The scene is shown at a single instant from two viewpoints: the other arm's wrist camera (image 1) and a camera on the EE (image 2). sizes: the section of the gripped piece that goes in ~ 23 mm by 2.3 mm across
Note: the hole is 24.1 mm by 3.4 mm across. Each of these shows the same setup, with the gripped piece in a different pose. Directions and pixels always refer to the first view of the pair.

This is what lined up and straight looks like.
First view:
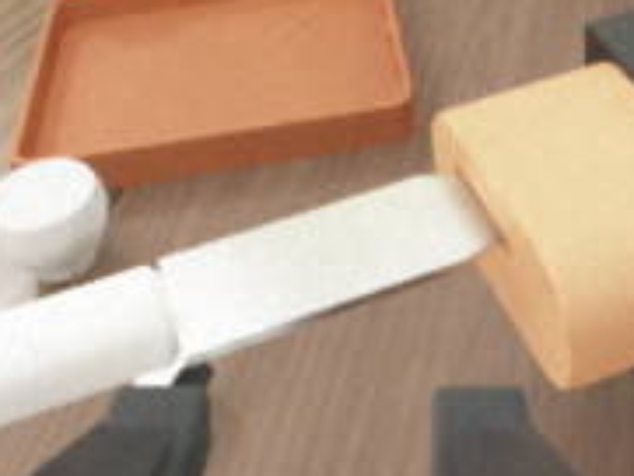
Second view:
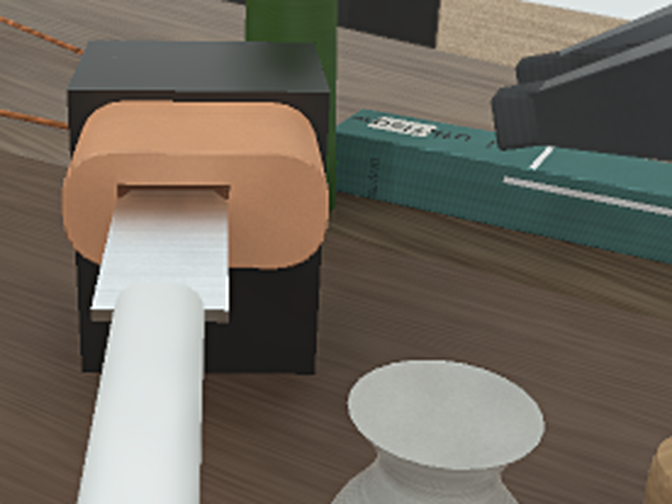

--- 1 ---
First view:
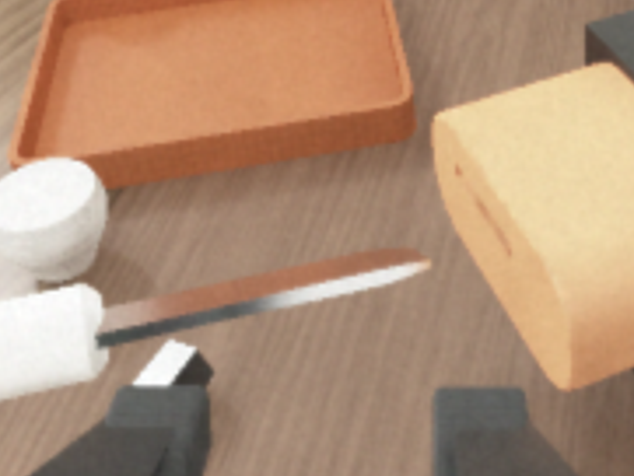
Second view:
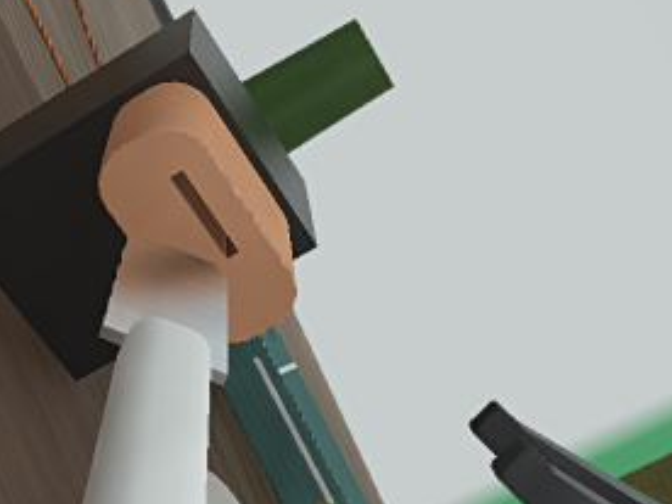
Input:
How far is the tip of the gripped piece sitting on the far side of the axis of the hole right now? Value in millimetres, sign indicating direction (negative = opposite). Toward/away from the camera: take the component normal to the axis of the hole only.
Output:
5

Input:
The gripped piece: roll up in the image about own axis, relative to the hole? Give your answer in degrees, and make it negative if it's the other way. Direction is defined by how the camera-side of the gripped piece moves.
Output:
34
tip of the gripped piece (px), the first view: (420, 256)

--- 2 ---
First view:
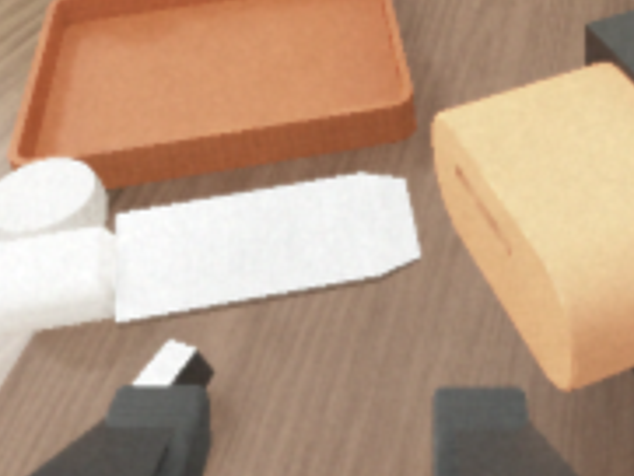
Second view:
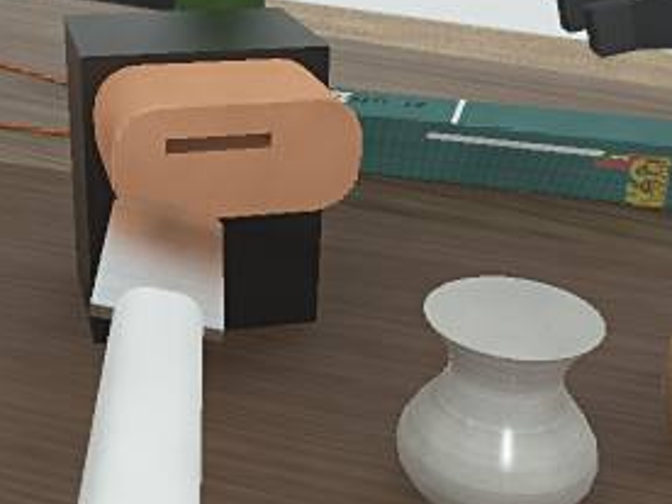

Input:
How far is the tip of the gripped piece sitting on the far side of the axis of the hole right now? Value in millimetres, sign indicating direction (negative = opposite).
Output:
16

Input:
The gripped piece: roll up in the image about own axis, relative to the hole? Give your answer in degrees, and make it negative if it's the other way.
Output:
-13
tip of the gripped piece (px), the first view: (412, 218)
